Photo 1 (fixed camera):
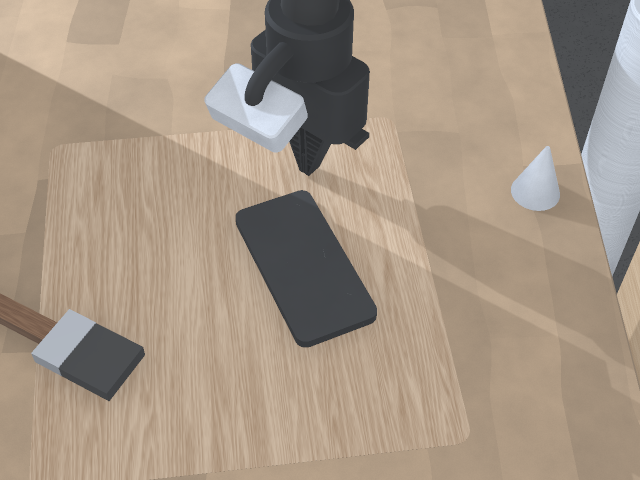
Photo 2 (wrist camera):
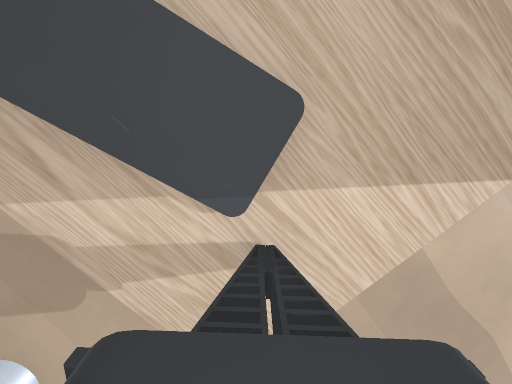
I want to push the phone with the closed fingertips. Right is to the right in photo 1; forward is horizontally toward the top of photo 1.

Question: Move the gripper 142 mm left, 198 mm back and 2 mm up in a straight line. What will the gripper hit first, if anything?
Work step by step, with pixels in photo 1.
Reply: Path of the gripper's tip: (309, 168) to (124, 355)
Height above the table: 5 mm to 7 mm
After 28 mm, a finger hits the phone at (290, 193).
Answer: The phone
